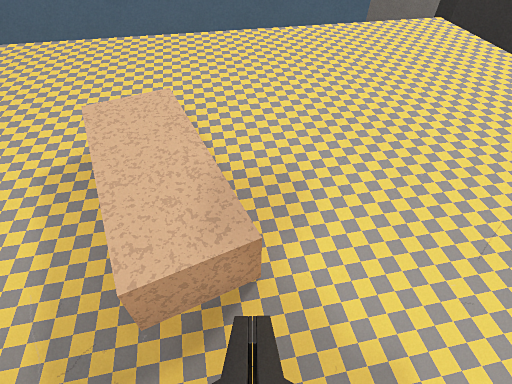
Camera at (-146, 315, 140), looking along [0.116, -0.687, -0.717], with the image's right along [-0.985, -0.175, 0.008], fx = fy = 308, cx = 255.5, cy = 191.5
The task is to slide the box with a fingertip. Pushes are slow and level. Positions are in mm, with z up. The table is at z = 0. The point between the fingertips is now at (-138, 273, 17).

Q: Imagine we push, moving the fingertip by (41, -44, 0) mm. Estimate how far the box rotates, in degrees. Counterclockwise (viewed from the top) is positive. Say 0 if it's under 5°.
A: 0

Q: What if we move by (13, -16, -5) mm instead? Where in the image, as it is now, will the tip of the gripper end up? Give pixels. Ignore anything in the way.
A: (230, 297)

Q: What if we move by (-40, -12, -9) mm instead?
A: (352, 334)
